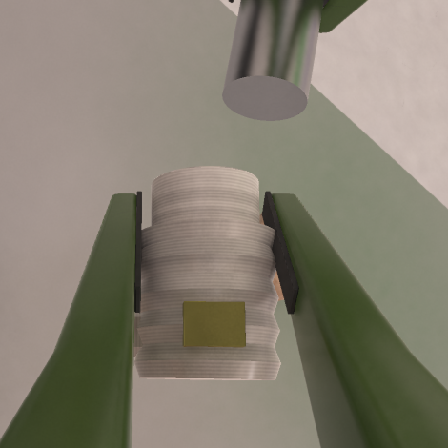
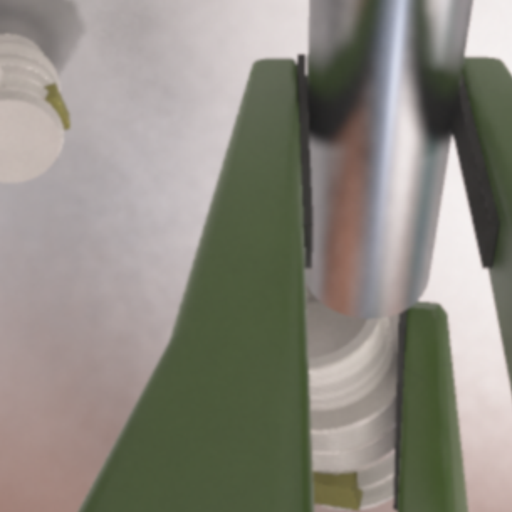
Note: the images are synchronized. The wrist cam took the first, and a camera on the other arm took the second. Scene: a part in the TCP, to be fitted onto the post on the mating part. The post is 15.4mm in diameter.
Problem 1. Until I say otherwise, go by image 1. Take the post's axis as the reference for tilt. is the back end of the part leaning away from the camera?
yes
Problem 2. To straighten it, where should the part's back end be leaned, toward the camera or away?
It should be leaned toward the camera.
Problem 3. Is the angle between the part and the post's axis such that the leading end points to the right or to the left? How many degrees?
Left, 11°
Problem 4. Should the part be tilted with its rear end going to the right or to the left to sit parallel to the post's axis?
Left
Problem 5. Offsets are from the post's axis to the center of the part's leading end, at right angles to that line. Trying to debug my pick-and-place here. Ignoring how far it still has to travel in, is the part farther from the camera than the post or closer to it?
Farther
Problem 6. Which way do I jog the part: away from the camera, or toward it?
toward
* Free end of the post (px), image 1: [264, 99]
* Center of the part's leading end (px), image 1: [204, 183]
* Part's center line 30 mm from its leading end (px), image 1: [205, 345]
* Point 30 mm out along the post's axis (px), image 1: [236, 253]
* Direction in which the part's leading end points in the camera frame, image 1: [0.02, -0.99, 0.17]
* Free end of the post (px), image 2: [366, 268]
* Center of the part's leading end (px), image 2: [311, 309]
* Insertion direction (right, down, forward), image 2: [-0.03, -0.67, -0.74]
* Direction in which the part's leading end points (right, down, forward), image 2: [-0.24, -0.65, -0.72]
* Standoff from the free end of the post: 16.4 mm
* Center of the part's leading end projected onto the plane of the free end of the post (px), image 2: [314, 229]
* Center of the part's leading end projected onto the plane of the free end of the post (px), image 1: [219, 105]
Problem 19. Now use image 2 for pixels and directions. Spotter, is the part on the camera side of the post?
No
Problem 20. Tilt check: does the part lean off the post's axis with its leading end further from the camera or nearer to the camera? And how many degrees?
Nearer, 1°
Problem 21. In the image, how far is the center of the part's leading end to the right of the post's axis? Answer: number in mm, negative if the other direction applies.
-6.7
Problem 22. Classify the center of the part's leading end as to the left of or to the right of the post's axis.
Left
